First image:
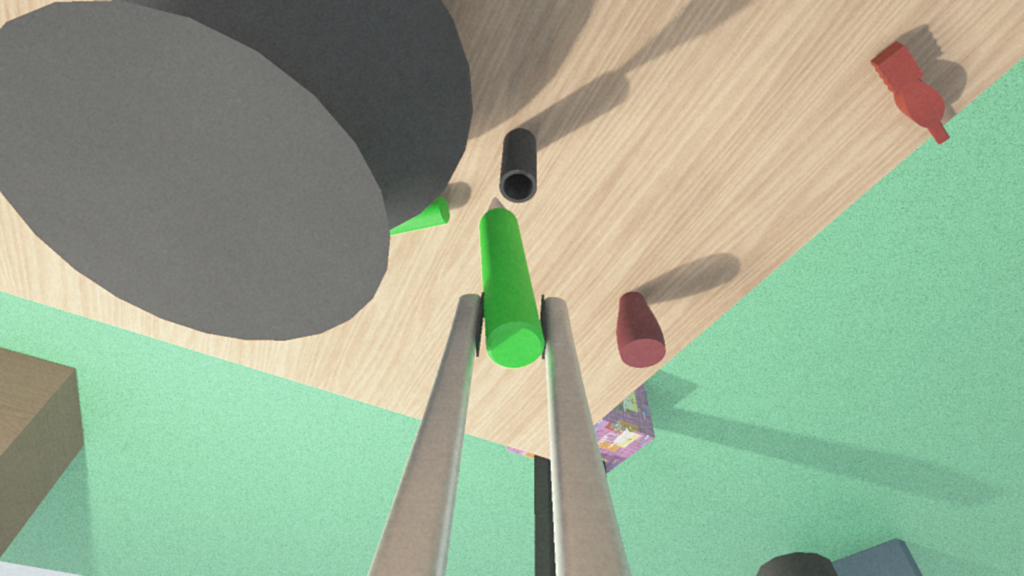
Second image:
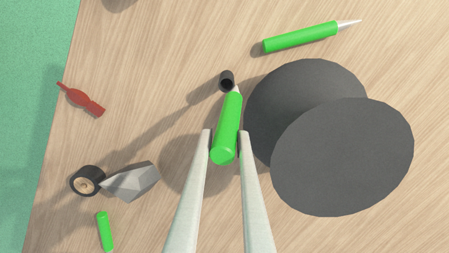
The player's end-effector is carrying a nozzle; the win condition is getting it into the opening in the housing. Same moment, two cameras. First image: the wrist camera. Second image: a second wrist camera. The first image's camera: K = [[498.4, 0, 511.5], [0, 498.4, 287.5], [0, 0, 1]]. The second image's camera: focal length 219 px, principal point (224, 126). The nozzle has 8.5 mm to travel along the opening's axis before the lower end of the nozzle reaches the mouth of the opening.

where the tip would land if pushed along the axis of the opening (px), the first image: (496, 188)
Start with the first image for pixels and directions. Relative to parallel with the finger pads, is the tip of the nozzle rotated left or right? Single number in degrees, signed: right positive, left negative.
-6
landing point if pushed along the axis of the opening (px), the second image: (236, 84)
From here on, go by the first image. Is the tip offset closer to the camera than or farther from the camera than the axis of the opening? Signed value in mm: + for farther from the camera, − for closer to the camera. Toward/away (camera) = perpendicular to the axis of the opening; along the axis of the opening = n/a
1.4
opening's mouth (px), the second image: (226, 84)
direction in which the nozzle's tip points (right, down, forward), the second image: [0.13, -0.56, 0.82]
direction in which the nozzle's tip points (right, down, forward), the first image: [-0.08, -0.52, 0.85]
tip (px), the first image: (495, 200)
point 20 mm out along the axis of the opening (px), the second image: (226, 90)
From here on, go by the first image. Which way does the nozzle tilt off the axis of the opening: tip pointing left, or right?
left
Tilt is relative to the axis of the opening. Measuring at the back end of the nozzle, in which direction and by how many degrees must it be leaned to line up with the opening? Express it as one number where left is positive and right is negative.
+6°
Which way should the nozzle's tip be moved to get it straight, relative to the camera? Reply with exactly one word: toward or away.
toward
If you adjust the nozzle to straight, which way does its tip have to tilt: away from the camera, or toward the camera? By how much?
Toward the camera, 11 degrees
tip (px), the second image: (236, 86)
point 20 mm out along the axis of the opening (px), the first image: (516, 215)
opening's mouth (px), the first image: (518, 186)
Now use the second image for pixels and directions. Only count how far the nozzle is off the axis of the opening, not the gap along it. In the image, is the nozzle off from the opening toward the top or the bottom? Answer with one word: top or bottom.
top
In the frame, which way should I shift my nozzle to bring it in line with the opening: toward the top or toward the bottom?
bottom
